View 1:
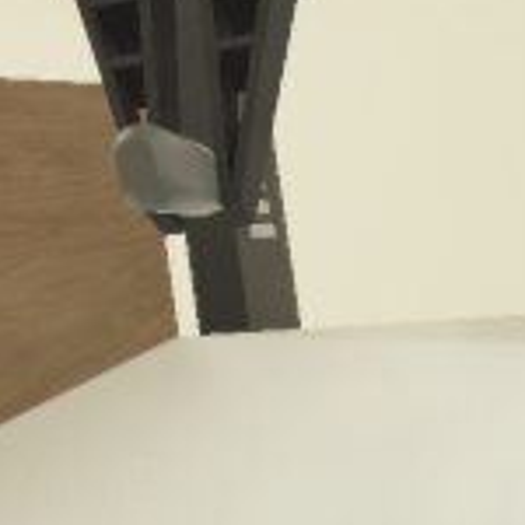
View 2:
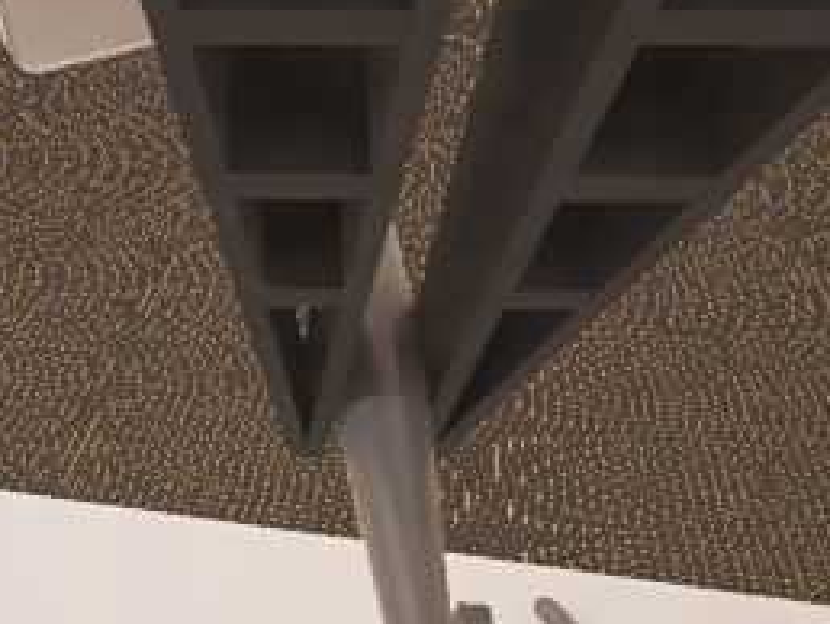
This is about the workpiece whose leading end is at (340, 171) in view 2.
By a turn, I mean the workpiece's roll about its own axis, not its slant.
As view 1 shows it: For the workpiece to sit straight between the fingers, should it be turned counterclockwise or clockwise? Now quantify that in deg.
Clockwise, 6°
